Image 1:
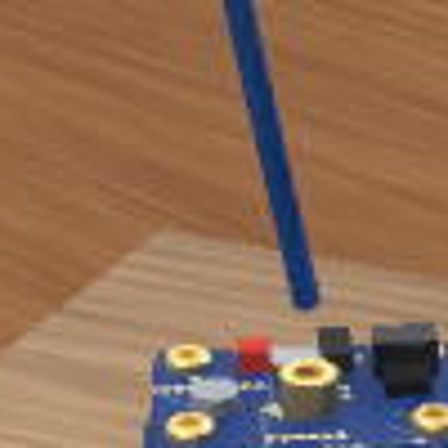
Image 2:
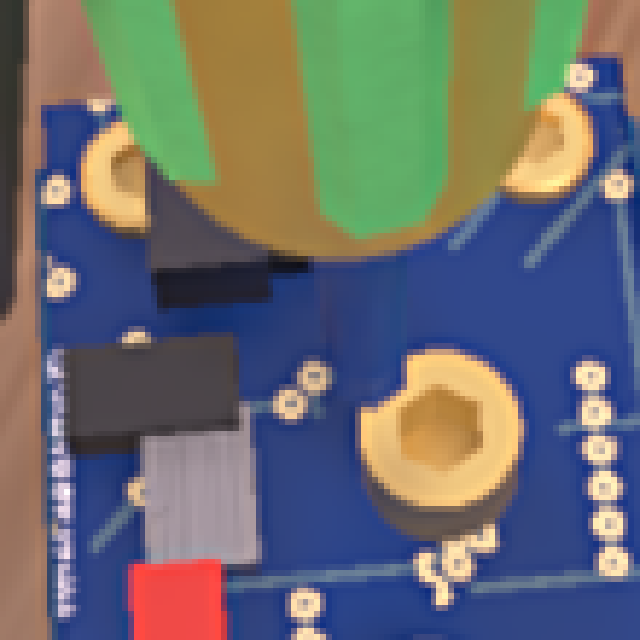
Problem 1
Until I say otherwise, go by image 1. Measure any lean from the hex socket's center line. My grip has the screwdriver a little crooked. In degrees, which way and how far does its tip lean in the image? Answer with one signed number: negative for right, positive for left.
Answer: -11.0°
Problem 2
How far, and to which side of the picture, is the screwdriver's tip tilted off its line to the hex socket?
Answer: 11.0° to the right
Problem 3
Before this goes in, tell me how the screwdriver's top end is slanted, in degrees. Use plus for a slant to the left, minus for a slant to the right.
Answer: +11.0°
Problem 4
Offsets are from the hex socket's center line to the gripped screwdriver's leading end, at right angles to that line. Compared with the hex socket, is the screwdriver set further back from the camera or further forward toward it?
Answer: Further back
